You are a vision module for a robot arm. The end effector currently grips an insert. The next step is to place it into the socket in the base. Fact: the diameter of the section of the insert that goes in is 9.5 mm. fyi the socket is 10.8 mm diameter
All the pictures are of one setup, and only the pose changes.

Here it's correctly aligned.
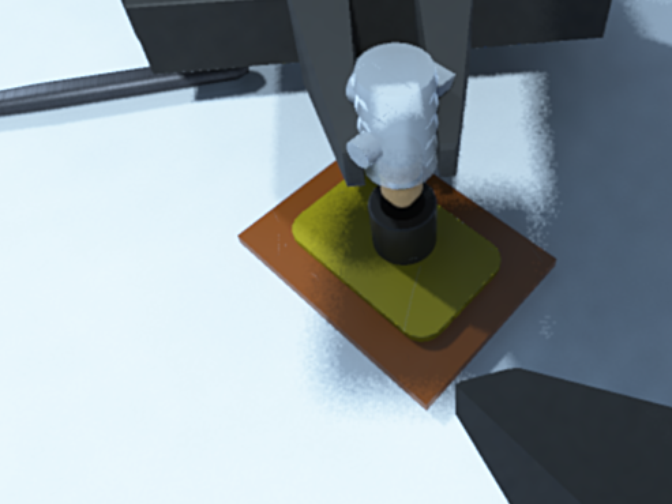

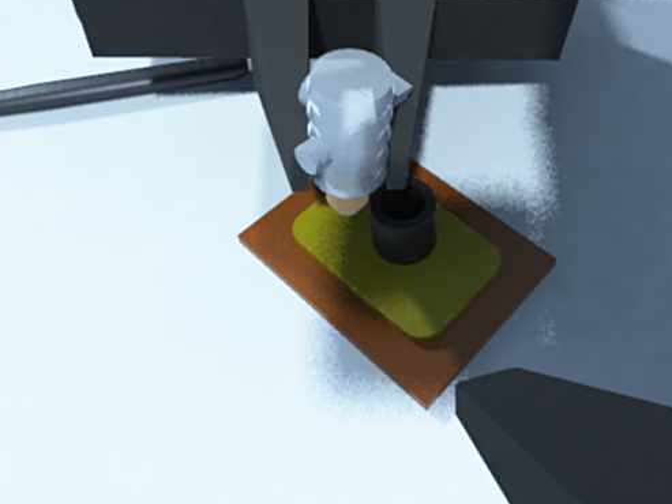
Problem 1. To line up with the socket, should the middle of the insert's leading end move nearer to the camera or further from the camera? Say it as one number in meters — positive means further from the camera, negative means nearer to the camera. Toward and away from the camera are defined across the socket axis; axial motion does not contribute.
0.002

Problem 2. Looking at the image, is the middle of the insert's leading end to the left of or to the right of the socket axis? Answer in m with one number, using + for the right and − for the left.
-0.013

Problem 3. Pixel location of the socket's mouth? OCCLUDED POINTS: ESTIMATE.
(402, 202)

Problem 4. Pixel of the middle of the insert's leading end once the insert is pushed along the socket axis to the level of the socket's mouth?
(348, 213)

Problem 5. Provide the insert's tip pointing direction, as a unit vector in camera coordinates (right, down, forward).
[-0.13, 0.67, 0.73]

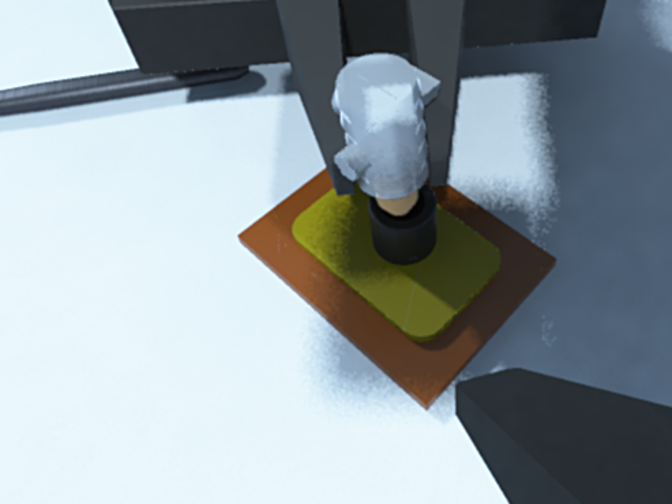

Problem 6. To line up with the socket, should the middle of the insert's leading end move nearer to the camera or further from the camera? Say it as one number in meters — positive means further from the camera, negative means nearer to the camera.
0.002

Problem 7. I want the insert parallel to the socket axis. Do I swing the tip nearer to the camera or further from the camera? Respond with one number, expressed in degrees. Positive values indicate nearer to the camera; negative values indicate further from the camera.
0

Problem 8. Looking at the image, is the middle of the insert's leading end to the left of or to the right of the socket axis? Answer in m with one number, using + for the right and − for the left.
-0.001

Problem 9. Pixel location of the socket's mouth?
(402, 202)

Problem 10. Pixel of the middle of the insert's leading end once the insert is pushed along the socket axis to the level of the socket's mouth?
(399, 207)

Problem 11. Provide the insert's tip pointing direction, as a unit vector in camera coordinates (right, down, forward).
[0.05, 0.67, 0.74]

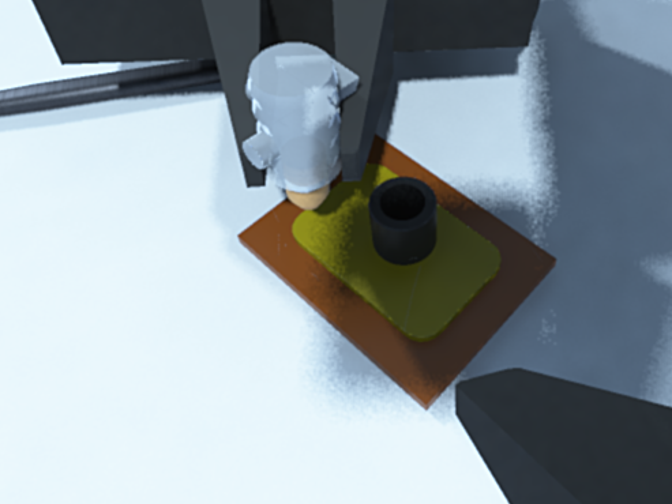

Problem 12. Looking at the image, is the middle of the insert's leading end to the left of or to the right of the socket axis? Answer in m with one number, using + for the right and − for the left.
-0.021

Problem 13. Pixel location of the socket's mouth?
(402, 202)

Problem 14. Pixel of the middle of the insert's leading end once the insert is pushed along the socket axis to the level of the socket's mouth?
(311, 209)

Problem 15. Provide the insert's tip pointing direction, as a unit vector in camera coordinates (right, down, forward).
[-0.07, 0.68, 0.73]

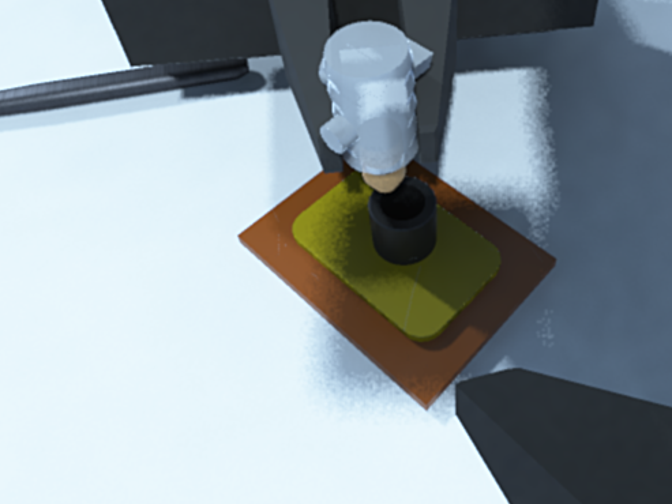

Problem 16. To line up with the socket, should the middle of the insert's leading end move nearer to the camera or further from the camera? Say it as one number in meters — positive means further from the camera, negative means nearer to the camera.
0.000

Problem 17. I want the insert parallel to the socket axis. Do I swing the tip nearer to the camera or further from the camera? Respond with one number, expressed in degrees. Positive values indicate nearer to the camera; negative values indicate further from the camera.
1

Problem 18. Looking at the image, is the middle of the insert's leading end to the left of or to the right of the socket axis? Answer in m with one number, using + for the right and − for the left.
-0.004

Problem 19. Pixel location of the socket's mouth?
(402, 202)

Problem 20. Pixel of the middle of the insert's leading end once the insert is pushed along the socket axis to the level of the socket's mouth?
(387, 204)

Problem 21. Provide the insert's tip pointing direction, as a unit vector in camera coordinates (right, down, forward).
[0.02, 0.65, 0.76]

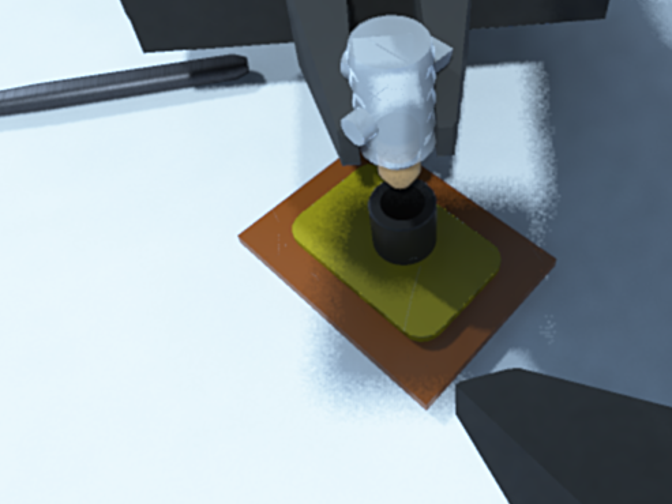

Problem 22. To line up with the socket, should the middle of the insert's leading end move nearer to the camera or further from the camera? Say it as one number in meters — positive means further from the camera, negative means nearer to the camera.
0.000

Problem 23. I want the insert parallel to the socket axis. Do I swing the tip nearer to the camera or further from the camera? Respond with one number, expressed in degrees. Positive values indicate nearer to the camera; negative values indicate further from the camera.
0

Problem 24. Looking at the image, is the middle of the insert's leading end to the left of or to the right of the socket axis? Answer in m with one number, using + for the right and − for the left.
0.000

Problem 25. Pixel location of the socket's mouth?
(402, 202)

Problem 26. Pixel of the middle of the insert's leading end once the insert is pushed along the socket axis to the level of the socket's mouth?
(401, 200)

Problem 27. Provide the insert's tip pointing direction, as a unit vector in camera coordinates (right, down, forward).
[0.00, 0.67, 0.74]

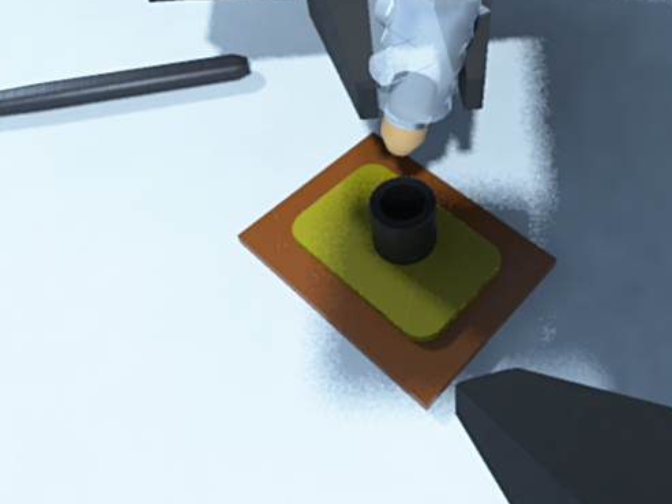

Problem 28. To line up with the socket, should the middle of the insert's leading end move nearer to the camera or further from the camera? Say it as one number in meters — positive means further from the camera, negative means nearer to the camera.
0.000

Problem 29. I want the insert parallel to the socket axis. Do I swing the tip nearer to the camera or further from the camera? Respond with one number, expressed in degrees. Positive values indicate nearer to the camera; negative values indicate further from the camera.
-6

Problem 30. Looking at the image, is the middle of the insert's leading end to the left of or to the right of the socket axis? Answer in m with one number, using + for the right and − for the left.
0.000

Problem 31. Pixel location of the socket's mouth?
(402, 202)

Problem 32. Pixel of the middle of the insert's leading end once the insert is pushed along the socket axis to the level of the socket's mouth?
(402, 200)

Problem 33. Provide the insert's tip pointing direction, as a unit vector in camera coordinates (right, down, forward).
[-0.23, 0.74, 0.63]
